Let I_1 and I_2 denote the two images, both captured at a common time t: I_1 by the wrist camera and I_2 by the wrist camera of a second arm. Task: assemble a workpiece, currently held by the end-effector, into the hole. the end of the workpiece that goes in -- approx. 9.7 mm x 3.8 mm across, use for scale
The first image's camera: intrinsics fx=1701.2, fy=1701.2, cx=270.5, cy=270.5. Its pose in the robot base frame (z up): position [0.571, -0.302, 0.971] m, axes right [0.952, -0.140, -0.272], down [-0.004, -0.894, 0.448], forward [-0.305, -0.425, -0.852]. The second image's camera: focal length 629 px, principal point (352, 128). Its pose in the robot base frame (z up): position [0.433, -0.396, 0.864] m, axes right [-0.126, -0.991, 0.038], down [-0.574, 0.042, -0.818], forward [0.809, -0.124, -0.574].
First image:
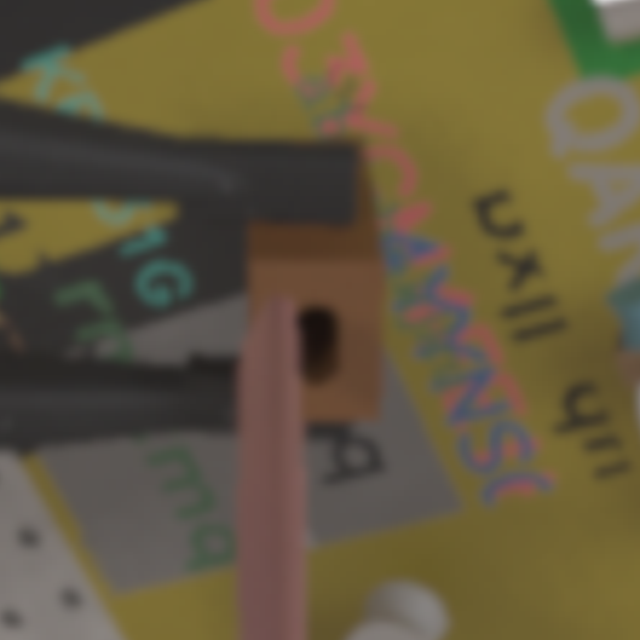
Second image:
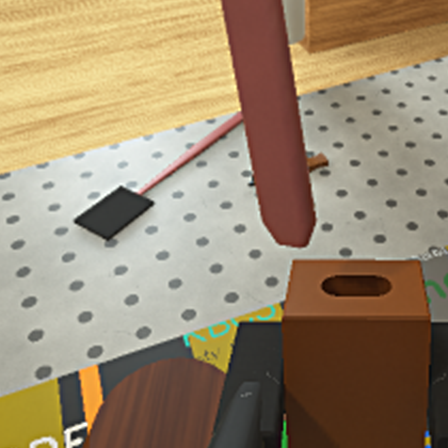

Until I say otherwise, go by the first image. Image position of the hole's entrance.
(315, 345)

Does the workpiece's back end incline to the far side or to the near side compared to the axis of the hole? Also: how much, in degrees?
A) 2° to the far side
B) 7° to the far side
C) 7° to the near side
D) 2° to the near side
C

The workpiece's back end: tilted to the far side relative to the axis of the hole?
no

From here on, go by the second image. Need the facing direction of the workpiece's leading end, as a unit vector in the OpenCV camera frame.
[0.12, 0.94, 0.32]

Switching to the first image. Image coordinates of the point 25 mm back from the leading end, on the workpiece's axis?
(268, 395)

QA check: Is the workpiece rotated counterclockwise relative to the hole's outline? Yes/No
No

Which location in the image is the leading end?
(267, 318)

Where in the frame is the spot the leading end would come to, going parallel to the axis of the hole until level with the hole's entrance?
(266, 277)

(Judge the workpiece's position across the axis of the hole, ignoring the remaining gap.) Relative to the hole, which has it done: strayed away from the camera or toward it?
toward

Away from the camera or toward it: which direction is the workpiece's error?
Toward the camera.

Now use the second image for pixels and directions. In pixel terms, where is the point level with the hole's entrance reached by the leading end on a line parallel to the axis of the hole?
(294, 307)

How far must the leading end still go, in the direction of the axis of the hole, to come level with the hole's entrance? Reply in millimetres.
12.0 mm

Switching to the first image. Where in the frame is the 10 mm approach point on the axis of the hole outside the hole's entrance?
(318, 381)

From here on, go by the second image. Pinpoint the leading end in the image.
(292, 242)

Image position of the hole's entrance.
(356, 285)

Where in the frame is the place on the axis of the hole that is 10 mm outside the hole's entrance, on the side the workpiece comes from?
(356, 234)

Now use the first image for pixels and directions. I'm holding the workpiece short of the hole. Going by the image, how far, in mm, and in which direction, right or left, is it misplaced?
6.1 mm, left
